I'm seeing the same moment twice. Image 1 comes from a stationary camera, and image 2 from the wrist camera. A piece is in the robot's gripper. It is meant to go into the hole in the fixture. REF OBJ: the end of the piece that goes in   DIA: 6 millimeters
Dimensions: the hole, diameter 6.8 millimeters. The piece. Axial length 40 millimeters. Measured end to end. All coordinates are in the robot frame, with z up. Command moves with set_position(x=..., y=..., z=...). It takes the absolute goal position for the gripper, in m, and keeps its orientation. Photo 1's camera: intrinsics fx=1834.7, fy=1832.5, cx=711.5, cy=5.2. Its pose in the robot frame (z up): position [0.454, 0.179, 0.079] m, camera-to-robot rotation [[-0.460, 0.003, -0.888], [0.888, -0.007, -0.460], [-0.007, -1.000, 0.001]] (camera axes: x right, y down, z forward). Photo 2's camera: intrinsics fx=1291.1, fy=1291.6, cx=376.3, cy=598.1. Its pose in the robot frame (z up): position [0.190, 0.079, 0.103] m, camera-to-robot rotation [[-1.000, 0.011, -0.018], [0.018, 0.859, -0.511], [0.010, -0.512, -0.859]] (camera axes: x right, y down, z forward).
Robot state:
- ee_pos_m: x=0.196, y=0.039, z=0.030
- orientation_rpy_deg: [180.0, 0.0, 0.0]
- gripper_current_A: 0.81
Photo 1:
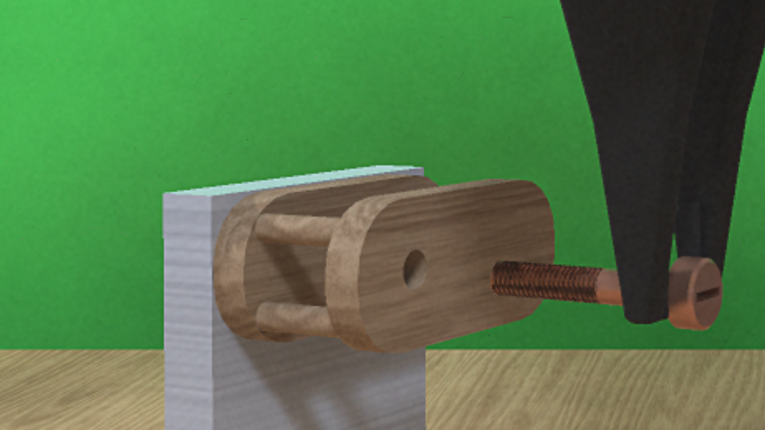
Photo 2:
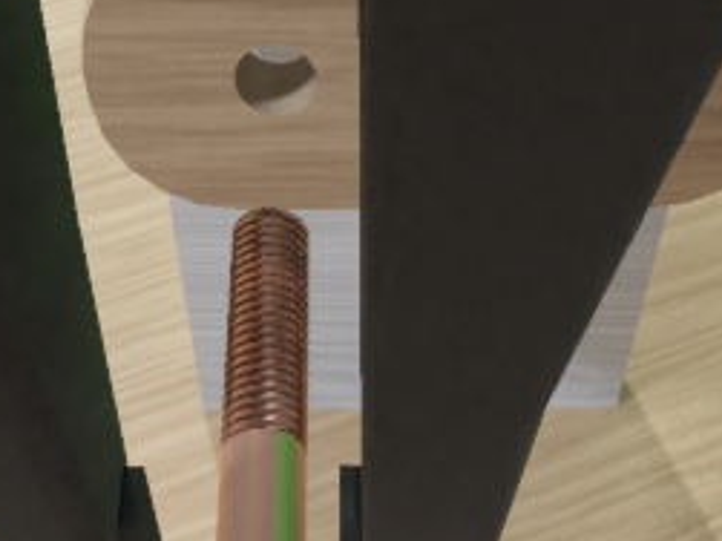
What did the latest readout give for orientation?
[180.0, 0.0, 0.0]
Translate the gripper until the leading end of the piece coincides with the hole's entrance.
set_position(x=0.196, y=0.022, z=0.030)
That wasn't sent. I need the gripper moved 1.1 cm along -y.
set_position(x=0.196, y=0.028, z=0.030)
